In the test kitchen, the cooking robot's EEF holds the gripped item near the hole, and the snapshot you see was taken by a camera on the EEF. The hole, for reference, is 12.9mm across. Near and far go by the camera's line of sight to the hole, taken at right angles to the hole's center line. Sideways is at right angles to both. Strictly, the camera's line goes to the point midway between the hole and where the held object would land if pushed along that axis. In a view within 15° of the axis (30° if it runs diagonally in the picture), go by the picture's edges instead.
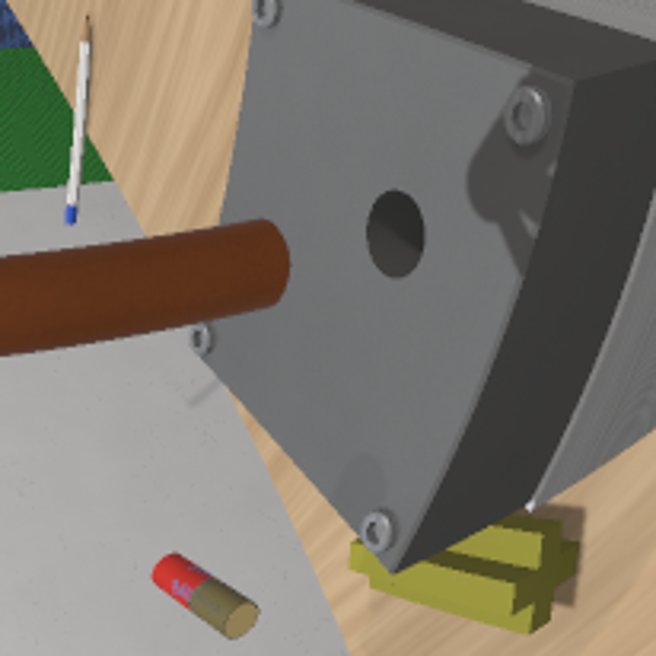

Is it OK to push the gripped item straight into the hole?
No. Move the gripped item 17 mm away from the camera. Then slide it straight in.

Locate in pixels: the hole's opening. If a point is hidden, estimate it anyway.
(395, 234)

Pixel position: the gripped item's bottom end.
(268, 262)

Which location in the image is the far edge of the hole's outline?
(367, 241)

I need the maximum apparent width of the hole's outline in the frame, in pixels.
89 px

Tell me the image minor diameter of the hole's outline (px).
58 px

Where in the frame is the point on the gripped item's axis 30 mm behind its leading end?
(27, 303)

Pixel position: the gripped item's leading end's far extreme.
(248, 266)

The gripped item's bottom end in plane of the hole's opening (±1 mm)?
No

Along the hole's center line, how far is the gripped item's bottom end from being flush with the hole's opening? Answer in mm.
37 mm

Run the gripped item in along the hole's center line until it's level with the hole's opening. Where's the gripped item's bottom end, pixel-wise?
(474, 208)
